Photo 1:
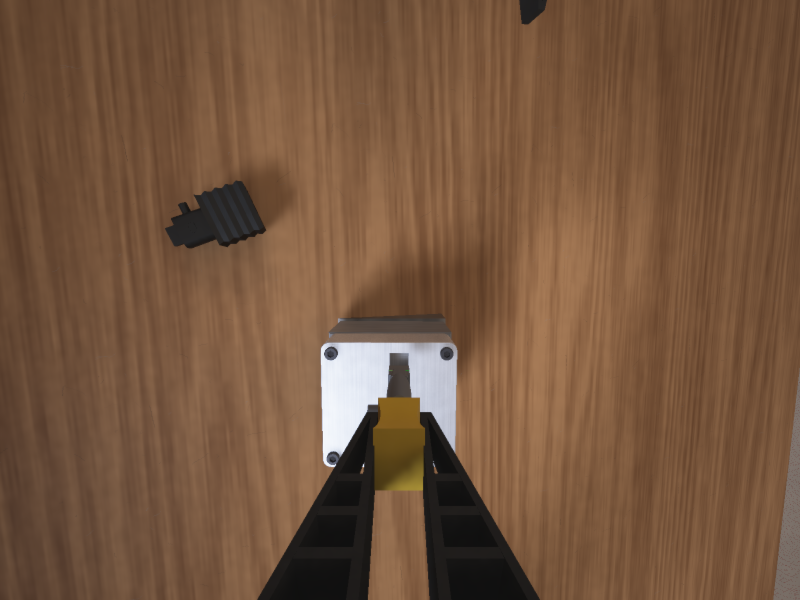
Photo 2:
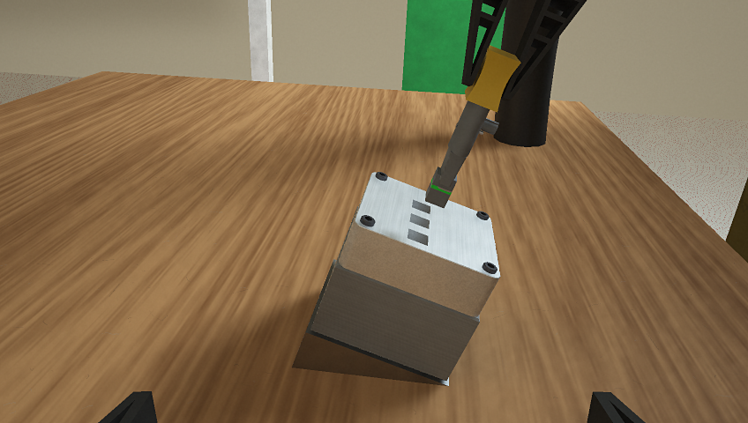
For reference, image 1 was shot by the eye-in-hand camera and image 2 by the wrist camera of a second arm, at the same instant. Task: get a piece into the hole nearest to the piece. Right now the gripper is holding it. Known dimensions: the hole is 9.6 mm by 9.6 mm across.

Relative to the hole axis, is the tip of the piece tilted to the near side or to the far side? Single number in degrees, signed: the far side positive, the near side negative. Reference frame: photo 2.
0

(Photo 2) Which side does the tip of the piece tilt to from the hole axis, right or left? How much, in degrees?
0°
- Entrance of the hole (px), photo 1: (399, 362)
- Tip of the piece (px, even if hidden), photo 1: (399, 374)
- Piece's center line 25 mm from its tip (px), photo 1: (399, 396)
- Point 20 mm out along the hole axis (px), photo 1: (399, 375)
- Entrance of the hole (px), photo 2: (418, 237)
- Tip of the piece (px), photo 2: (434, 200)
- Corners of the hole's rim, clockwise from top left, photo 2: (408, 228), (428, 236), (427, 246), (407, 238)
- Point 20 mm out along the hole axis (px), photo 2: (435, 198)
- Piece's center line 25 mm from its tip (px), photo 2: (458, 149)
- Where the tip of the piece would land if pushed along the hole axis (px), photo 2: (418, 237)
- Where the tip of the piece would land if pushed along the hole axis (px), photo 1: (399, 362)
